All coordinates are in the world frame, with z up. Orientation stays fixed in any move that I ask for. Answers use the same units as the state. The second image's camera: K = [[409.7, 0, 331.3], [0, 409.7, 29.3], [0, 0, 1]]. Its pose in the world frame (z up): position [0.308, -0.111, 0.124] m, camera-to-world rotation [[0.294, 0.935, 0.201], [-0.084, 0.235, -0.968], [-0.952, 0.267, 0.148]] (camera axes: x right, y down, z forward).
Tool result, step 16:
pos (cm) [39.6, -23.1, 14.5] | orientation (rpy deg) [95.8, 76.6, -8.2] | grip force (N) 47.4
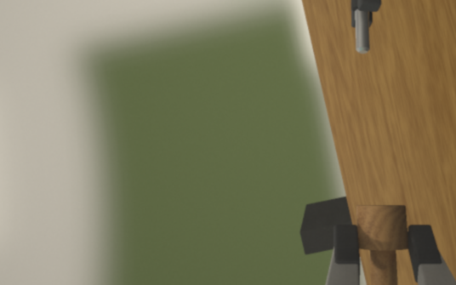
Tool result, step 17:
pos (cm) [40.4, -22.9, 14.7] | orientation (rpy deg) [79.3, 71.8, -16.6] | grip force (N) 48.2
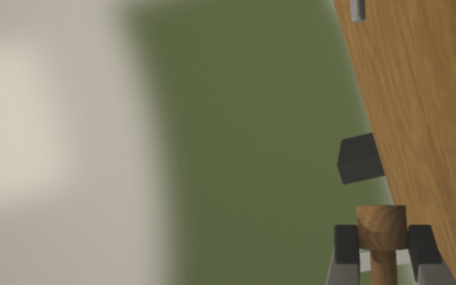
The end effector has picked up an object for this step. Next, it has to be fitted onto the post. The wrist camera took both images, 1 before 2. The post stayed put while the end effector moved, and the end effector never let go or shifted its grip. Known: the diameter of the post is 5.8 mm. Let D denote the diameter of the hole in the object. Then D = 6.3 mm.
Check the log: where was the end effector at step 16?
[39.6, -23.1, 14.5]
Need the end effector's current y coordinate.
-22.9 cm
